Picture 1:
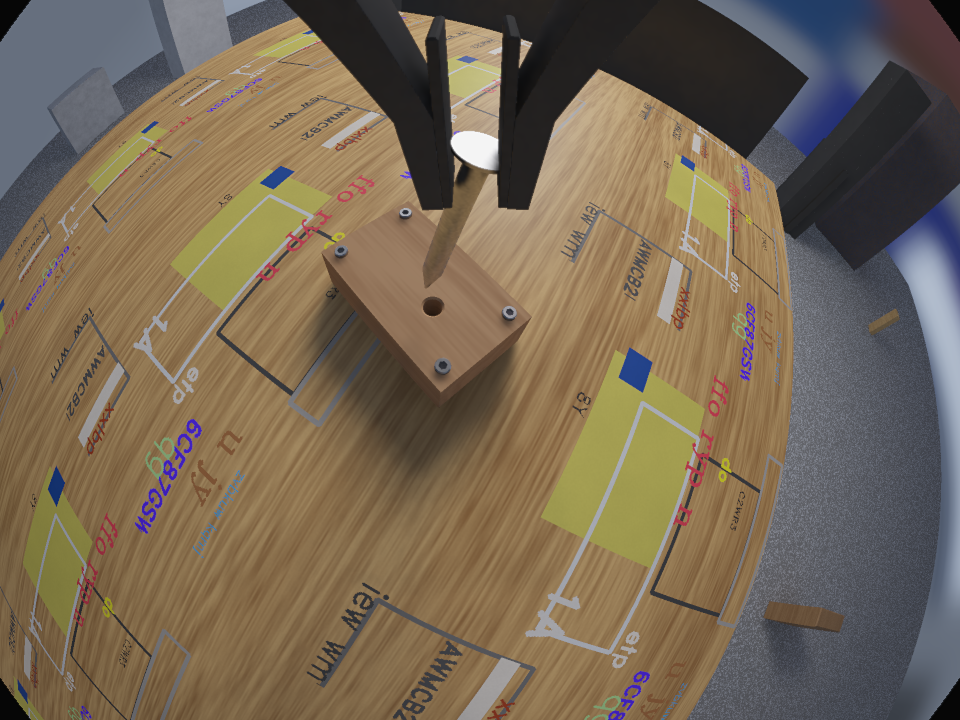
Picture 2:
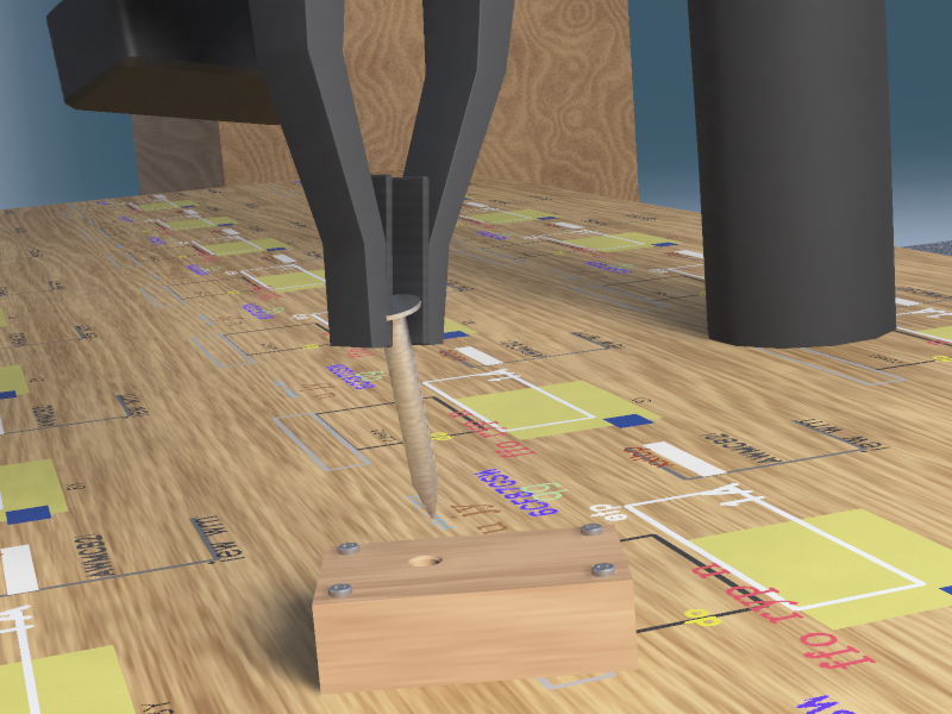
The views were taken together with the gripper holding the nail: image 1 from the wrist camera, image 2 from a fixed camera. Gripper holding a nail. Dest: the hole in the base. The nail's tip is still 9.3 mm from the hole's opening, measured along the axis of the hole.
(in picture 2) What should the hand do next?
Tilt the nail's upper end 6° right and 9° to the far side, pivoting on its tip. Move the nail 2.5 mm left and 0.8 mm to the near side. Then slide it straight in.
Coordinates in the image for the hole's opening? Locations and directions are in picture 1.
(432, 306)
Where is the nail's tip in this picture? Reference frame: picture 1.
(426, 287)
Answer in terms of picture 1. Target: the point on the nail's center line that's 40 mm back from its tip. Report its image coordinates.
(468, 184)
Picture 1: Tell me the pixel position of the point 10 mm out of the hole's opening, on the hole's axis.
(433, 289)
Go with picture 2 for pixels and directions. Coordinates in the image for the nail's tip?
(433, 517)
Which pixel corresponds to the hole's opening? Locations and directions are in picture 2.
(425, 561)
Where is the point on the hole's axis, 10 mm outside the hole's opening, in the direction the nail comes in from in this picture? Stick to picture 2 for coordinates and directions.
(421, 516)
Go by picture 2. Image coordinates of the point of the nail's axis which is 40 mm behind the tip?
(398, 347)
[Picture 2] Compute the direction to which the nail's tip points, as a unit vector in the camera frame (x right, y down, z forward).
[0.17, 0.92, 0.35]
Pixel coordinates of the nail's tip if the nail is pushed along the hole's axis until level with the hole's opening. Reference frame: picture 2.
(436, 558)
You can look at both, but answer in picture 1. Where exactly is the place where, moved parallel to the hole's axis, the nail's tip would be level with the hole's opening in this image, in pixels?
(425, 303)
